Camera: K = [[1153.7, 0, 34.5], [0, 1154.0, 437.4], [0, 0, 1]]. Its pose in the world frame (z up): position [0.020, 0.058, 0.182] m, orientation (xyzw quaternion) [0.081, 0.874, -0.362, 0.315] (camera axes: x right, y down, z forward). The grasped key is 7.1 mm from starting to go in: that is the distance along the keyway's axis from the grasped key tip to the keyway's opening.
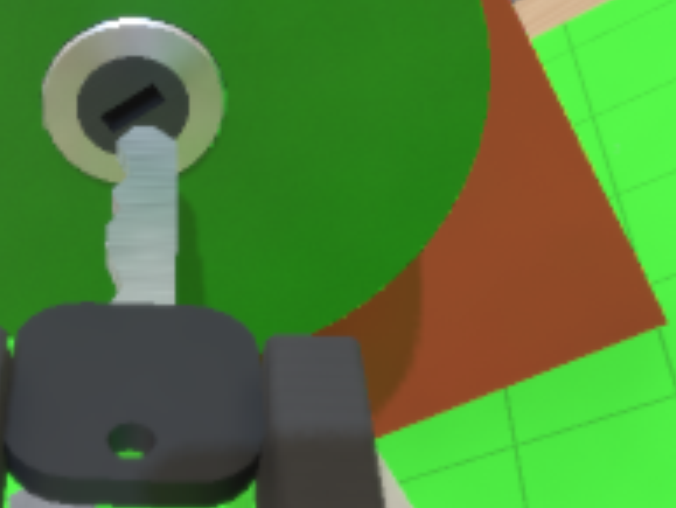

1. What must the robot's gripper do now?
Twist the grasped key 36° counterclockwise, as seen from its tail end. Shift the grasped key 1.4 mm left and 0.8 mm to the far side. Then guide it straight in.
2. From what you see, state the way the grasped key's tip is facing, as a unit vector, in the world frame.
[0.00, -1.00, 0.00]
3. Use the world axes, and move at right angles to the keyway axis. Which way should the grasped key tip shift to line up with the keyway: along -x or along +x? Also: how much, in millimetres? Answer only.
+x, 1.6 mm
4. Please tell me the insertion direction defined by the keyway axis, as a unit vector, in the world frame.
[0.00, -1.00, 0.00]
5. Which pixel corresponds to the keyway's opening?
(132, 108)
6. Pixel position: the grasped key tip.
(143, 136)
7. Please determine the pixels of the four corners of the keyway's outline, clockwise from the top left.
(99, 116), (153, 82), (166, 100), (112, 133)
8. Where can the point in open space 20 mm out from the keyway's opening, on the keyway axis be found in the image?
(127, 209)
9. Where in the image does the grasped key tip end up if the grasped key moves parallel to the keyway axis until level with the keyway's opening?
(144, 102)
